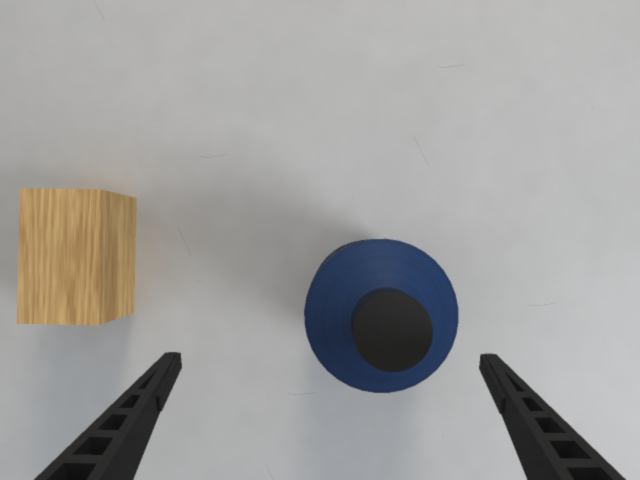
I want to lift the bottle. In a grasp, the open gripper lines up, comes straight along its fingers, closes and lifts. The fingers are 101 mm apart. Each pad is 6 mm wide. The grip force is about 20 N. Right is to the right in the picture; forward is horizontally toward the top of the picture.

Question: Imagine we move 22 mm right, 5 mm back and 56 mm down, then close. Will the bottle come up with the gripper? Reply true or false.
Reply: true
